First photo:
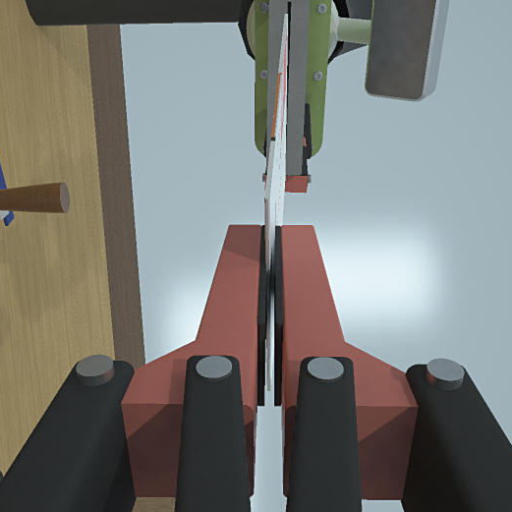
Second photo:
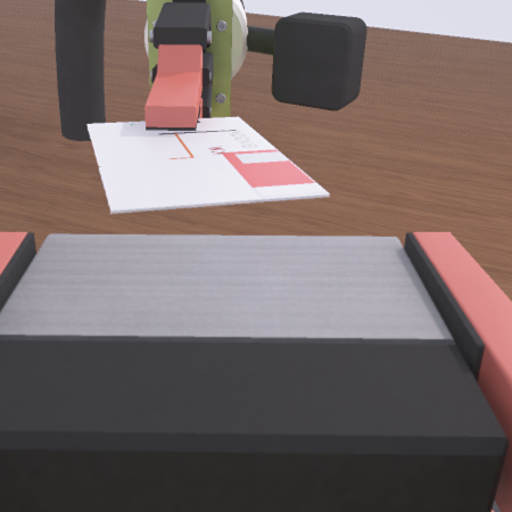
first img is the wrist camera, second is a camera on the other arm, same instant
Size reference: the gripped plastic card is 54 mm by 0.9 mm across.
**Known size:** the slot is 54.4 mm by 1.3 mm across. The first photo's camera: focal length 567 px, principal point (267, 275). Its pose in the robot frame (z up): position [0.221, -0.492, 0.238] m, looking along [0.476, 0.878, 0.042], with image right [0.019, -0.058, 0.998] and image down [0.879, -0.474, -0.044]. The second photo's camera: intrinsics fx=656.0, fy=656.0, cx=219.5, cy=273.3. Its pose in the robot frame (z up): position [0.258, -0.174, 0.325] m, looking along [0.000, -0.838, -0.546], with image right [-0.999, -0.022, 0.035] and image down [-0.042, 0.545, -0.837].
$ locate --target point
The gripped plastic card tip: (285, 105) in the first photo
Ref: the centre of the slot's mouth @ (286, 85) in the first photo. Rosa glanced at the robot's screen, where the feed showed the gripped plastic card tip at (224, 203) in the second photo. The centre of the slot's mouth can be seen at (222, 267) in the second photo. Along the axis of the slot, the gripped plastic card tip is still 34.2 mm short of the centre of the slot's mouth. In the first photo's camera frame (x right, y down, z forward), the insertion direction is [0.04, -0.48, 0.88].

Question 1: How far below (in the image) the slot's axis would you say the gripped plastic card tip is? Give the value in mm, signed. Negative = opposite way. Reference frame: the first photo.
0
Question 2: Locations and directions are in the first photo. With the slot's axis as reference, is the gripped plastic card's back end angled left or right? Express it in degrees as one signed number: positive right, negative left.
-1
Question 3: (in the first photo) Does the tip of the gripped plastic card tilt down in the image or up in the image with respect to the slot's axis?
up
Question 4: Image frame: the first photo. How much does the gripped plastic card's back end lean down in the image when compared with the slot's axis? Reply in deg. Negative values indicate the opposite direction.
15
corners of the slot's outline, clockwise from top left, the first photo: (287, 4), (291, 4), (286, 156), (282, 156)
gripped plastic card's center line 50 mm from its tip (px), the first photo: (277, 202)
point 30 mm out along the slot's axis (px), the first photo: (285, 102)
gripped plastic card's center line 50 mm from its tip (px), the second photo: (184, 148)
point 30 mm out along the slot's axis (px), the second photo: (224, 210)
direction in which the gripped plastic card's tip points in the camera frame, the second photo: [0.24, 0.43, -0.87]
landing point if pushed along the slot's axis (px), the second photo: (222, 267)
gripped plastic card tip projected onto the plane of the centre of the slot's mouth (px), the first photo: (286, 85)
